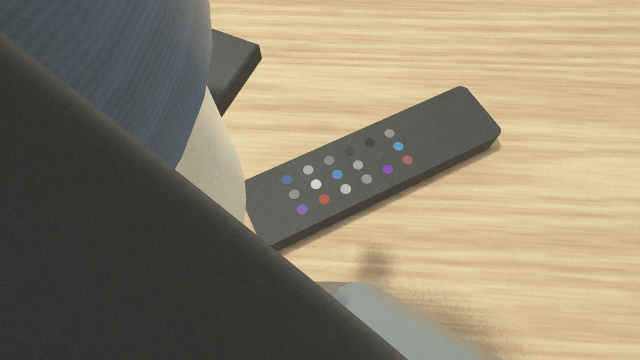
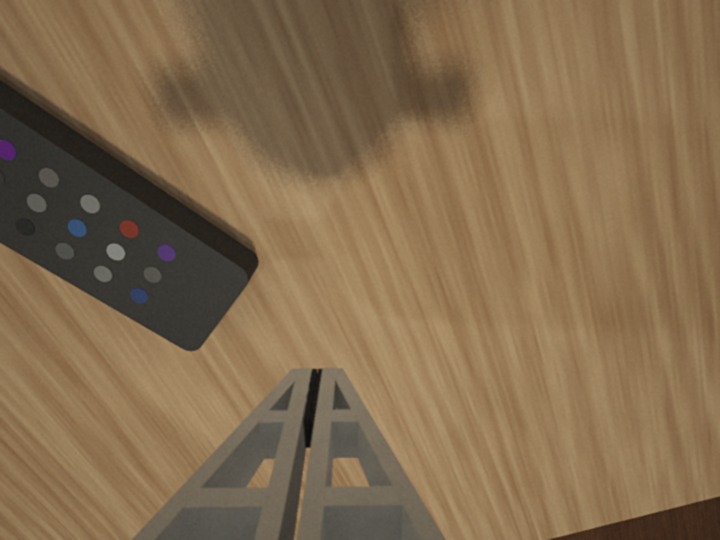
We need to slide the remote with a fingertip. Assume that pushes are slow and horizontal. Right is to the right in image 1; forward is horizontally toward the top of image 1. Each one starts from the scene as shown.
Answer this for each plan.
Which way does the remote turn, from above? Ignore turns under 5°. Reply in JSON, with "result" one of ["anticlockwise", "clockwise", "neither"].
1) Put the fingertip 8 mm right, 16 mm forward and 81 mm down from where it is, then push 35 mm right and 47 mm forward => {"result": "clockwise"}
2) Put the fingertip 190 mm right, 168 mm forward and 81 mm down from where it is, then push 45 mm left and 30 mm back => {"result": "neither"}
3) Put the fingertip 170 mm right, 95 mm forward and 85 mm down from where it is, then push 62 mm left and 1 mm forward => {"result": "anticlockwise"}
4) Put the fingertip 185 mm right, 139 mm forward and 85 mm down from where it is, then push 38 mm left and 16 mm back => {"result": "neither"}
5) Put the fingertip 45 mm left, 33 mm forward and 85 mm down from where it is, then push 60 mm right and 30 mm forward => {"result": "neither"}
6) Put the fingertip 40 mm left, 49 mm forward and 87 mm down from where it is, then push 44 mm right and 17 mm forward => {"result": "neither"}
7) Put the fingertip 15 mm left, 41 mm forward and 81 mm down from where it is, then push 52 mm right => {"result": "anticlockwise"}
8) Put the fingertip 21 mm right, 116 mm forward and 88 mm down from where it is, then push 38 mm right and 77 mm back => {"result": "anticlockwise"}
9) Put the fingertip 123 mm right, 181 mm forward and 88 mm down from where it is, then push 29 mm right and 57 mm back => {"result": "clockwise"}
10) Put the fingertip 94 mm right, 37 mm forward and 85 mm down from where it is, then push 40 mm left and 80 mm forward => {"result": "clockwise"}
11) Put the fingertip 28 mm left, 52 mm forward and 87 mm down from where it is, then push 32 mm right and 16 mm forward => {"result": "neither"}
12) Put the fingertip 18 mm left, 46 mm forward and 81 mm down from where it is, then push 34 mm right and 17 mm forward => {"result": "neither"}
